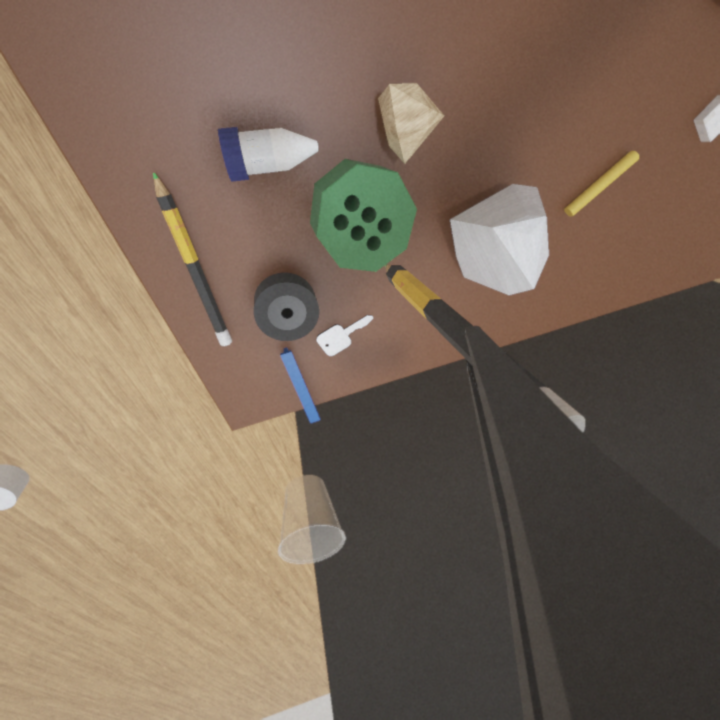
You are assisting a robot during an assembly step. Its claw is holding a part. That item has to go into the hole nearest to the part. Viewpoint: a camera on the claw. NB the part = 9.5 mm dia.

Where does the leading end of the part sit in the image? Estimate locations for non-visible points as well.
[386, 265]
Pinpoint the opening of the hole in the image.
[357, 233]
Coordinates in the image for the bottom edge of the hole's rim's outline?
[357, 241]
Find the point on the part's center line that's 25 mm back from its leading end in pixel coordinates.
[404, 282]
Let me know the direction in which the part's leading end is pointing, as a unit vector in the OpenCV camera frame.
[-0.27, -0.52, 0.81]
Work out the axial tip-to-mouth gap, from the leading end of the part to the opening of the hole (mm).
63.6
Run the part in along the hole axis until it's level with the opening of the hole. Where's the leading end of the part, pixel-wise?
[358, 233]
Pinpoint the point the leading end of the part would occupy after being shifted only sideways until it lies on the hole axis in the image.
[386, 265]
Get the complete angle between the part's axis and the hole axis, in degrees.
3
